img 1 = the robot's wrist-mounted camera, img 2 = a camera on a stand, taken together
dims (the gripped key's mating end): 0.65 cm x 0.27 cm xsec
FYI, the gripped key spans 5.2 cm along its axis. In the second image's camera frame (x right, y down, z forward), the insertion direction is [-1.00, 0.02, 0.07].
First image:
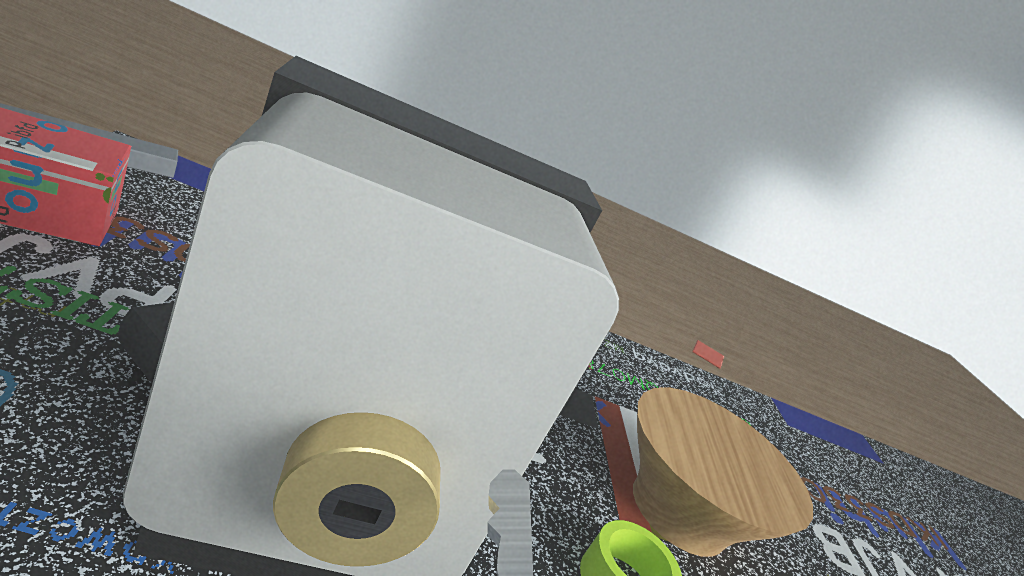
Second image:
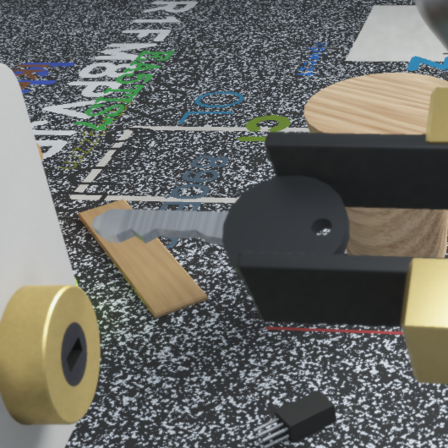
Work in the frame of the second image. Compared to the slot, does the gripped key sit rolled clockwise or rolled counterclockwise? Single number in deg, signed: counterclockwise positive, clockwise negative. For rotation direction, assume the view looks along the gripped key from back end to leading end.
+25

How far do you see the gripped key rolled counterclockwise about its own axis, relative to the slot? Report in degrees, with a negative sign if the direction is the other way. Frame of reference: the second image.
+25

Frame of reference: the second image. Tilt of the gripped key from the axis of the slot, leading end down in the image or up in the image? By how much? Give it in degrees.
3 degrees up

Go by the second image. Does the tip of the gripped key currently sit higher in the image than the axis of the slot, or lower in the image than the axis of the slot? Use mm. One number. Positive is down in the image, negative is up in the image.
-25

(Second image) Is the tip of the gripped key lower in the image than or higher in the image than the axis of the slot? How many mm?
25 mm higher

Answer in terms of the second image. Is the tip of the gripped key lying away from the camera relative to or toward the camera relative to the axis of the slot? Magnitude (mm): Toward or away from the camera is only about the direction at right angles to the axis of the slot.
7 mm away

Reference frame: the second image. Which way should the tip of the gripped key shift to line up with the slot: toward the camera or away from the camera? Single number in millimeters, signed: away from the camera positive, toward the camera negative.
-7

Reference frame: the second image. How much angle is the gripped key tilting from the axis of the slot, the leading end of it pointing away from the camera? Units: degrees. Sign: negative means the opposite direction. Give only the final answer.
+4

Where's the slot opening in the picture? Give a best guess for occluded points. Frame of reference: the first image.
[357, 512]

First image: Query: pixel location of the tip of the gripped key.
[508, 476]

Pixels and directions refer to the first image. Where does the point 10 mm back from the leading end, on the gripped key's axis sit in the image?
[508, 523]

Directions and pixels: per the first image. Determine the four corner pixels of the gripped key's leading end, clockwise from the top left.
[502, 469], [514, 469], [514, 482], [502, 482]

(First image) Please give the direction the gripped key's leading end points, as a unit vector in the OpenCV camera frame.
[-0.02, -0.44, 0.90]

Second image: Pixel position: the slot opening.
[74, 354]

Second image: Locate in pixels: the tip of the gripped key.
[95, 225]

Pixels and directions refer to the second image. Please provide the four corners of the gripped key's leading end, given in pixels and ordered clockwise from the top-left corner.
[94, 217], [98, 225], [96, 233], [91, 225]

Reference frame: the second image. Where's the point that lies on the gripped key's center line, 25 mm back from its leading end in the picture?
[215, 229]

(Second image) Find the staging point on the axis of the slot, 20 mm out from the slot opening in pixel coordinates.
[175, 353]

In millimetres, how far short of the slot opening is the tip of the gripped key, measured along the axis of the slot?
2 mm

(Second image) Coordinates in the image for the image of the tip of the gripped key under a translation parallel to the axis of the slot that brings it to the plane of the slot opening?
[85, 225]

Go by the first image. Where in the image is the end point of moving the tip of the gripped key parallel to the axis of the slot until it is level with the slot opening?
[507, 467]

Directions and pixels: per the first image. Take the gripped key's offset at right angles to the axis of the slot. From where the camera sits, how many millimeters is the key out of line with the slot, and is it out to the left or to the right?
24 mm, to the right
